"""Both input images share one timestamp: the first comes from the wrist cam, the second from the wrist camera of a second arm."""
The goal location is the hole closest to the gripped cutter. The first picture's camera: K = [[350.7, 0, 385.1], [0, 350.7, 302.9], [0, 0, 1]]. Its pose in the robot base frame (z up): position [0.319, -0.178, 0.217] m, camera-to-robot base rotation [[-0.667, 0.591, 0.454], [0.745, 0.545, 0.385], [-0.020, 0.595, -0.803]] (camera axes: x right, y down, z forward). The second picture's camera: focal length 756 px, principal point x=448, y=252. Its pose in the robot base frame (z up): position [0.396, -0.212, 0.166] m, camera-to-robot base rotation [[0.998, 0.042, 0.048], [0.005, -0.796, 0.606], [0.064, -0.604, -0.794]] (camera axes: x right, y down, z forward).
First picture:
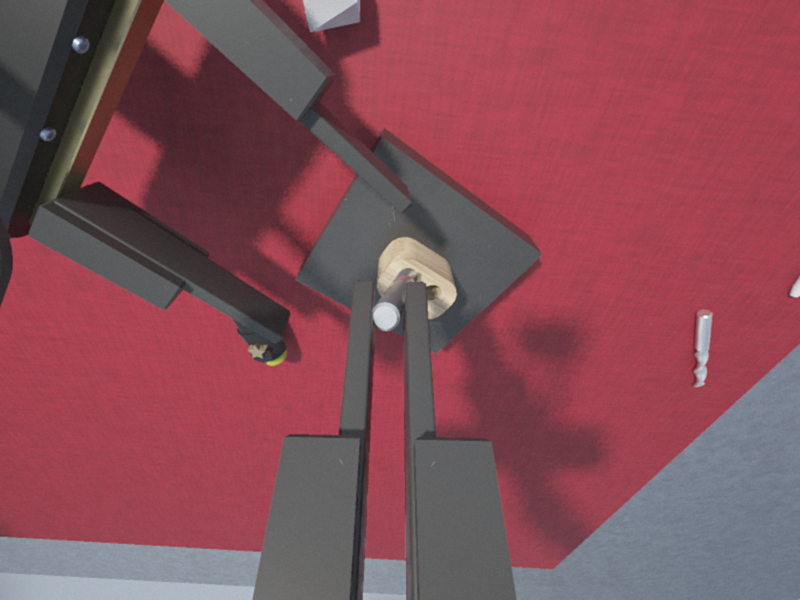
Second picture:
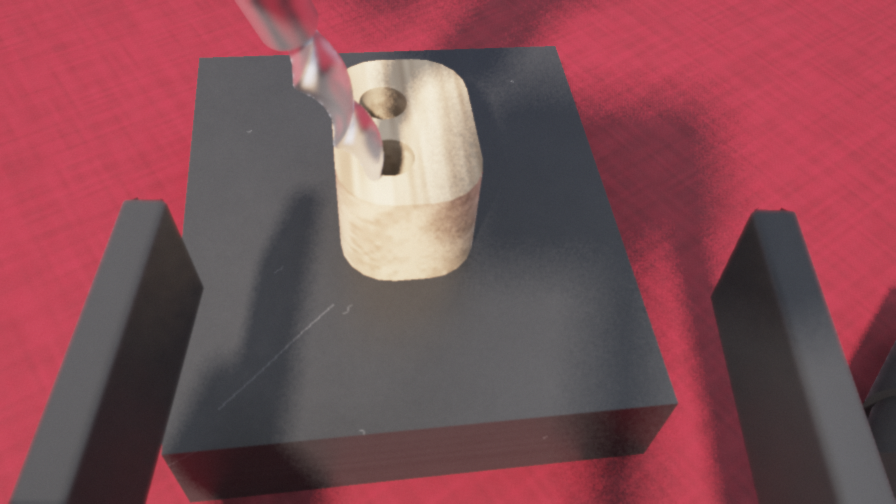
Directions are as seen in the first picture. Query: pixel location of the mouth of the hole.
x=408, y=278

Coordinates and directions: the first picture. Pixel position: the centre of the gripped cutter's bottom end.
x=408, y=272

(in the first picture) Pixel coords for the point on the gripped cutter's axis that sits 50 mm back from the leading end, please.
x=398, y=291

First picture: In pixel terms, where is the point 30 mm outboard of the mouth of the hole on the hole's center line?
x=410, y=311

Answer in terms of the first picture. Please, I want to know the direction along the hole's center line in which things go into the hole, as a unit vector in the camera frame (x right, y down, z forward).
[0.02, -0.60, 0.80]

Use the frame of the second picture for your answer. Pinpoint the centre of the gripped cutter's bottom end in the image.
x=370, y=162

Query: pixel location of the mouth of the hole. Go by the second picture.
x=389, y=157

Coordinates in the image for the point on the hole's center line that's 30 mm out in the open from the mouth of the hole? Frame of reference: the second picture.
x=390, y=37

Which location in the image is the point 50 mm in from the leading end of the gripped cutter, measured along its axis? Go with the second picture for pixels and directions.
x=286, y=20

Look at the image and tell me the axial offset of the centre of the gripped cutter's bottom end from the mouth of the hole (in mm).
1.6 mm

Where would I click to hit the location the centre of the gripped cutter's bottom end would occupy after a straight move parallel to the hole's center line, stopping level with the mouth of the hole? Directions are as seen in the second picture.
x=371, y=167

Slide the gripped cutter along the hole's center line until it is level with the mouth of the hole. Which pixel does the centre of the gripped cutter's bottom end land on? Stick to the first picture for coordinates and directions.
x=408, y=270

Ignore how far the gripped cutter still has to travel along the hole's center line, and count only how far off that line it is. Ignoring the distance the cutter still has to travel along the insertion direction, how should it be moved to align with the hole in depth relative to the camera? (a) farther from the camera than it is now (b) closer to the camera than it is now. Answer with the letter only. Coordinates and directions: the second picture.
a

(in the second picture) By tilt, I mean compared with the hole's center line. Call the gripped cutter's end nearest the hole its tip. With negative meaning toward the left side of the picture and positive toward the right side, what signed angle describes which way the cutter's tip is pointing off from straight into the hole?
+13°

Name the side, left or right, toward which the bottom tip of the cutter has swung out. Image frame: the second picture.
right

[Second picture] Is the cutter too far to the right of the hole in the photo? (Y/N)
N

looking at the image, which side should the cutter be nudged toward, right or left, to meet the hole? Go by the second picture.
right

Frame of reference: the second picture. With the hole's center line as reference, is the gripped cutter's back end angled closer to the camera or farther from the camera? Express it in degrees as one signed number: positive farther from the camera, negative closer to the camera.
-20

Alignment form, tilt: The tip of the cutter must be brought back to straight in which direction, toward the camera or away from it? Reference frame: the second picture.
The tip must be brought back 20° toward the camera.
